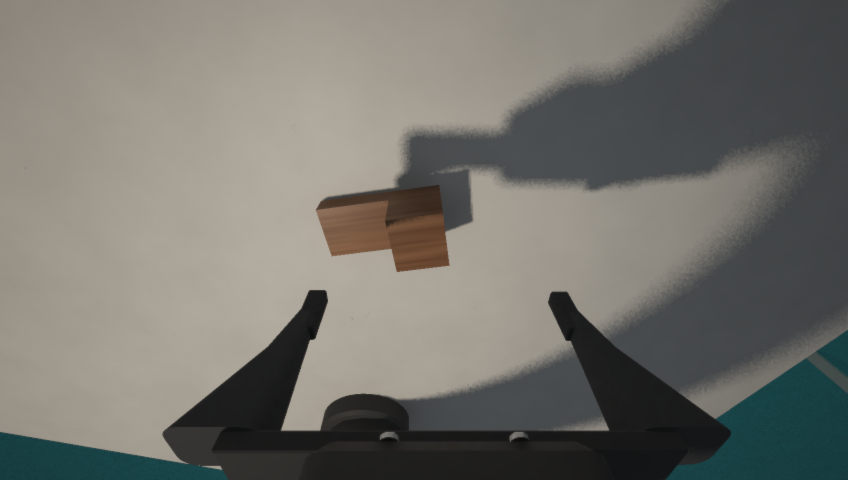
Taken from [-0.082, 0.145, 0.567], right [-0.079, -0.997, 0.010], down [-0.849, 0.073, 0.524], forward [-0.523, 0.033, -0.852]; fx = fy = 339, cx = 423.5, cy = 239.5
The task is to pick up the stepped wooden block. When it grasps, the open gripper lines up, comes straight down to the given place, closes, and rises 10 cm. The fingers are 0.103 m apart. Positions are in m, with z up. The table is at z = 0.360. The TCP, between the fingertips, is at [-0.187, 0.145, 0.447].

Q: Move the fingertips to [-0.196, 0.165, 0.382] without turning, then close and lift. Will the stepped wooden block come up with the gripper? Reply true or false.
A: true
